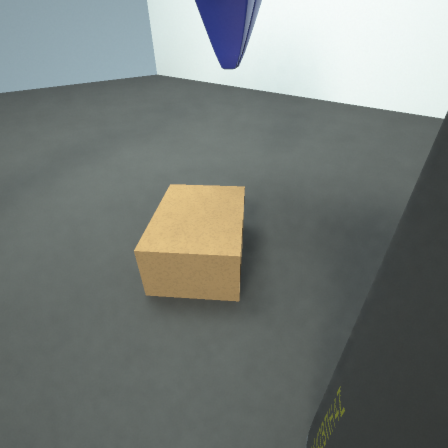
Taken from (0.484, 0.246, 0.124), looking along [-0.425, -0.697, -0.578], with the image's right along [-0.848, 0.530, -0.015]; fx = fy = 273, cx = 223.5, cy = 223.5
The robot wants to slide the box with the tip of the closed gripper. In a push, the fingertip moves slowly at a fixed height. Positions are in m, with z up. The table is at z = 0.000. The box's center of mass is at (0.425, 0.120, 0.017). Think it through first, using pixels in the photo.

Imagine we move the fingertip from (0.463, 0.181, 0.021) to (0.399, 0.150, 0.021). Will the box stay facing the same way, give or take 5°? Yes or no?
Center of mass: (200, 235)
Path: (188, 332) to (261, 240)
Looking along the push, its line passes 0.038 m right of the center of mass.
Pushing on the right turns it counterclockwise.
Answer: No
